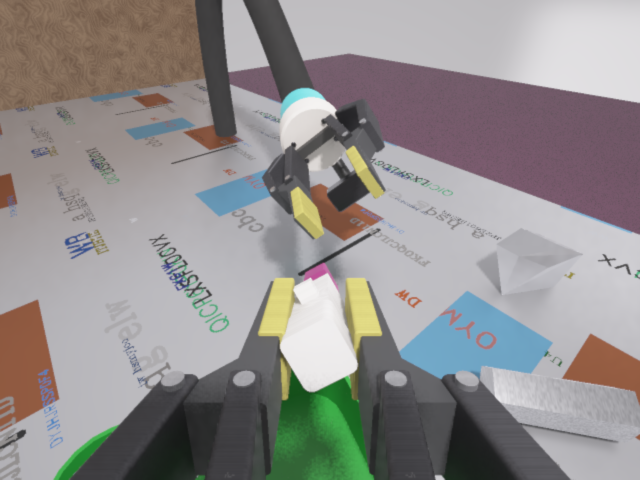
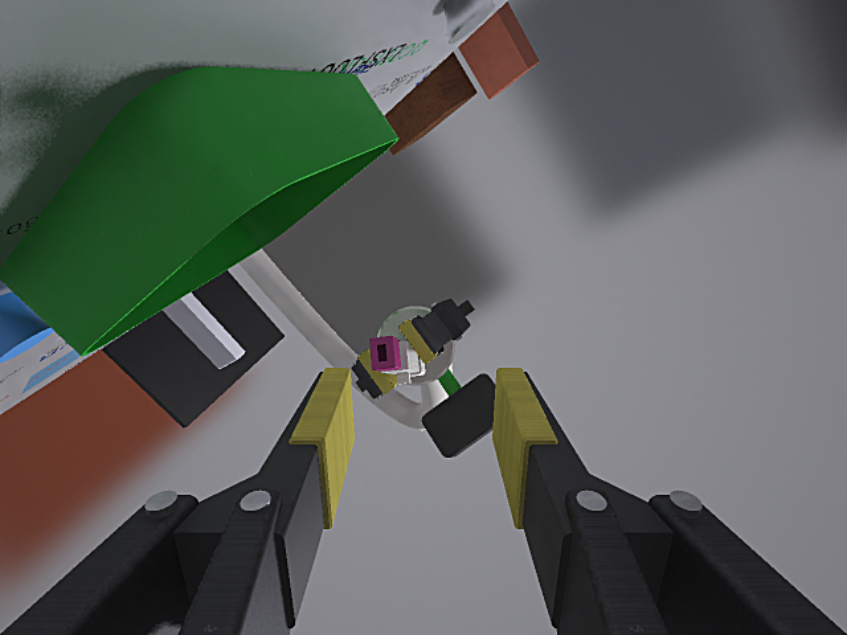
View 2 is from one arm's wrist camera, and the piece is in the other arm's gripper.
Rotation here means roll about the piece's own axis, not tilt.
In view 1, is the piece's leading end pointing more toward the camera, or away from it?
away
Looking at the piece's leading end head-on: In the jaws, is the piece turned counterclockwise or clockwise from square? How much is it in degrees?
clockwise, 29°
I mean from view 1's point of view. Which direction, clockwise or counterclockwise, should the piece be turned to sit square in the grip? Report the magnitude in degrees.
clockwise, 29°
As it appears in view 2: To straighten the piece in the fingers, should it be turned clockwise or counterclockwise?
counterclockwise
